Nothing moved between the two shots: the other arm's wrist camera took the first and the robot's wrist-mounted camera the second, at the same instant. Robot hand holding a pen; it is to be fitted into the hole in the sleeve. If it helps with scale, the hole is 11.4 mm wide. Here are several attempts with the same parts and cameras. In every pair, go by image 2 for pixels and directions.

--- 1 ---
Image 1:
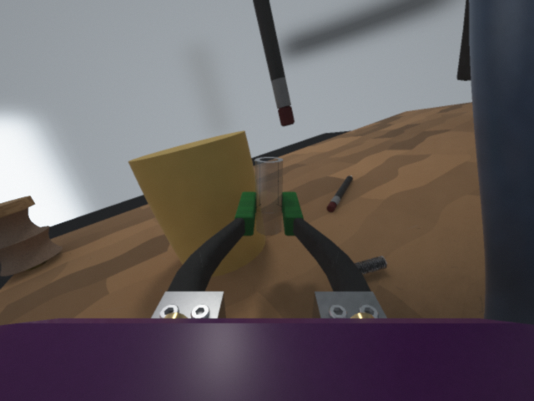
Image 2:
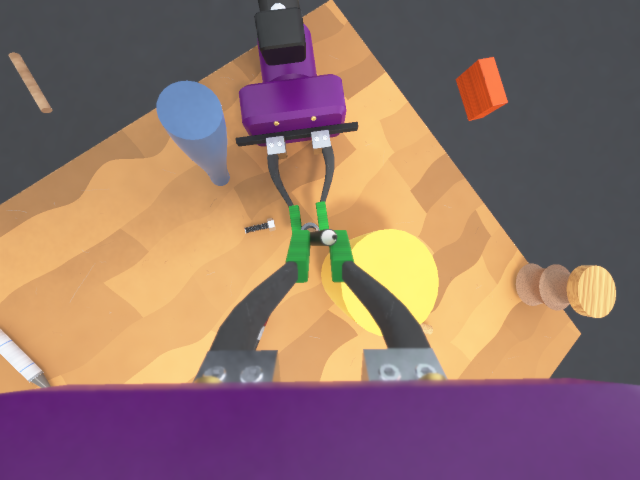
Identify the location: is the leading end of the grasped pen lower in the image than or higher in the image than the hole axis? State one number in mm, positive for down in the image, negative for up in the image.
7

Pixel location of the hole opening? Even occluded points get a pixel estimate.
[310, 232]

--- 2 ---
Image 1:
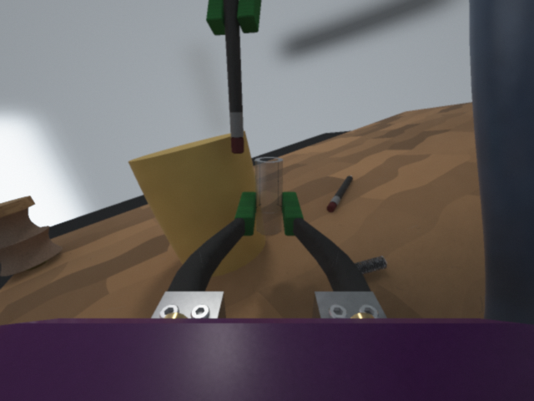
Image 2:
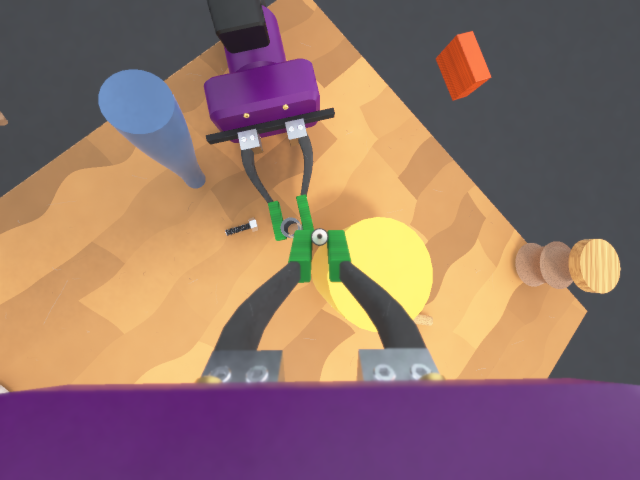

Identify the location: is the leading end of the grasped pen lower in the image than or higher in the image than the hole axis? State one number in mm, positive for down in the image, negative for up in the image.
11

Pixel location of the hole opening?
[290, 227]

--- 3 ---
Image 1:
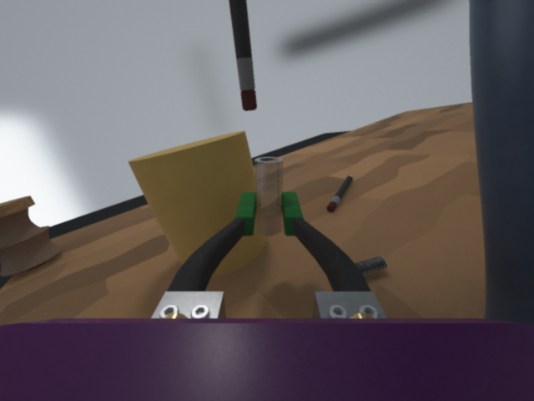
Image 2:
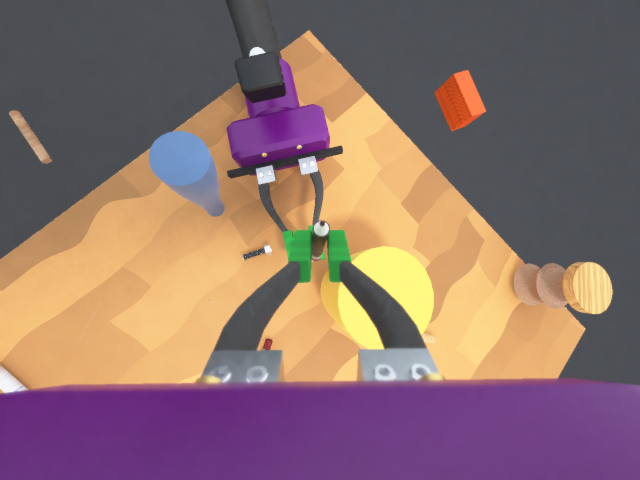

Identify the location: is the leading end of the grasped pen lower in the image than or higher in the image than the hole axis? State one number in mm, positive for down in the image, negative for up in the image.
0

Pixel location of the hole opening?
[304, 256]
